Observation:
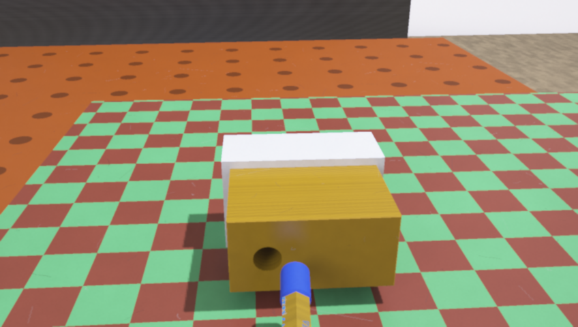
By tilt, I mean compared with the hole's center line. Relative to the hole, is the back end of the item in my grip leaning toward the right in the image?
No

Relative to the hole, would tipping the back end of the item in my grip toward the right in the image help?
Yes

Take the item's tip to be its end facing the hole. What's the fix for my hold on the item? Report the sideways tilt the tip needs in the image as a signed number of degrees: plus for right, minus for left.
-4°

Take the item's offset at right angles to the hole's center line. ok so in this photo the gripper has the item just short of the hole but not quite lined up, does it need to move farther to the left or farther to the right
farther to the left

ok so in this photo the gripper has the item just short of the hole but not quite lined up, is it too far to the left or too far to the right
too far to the right
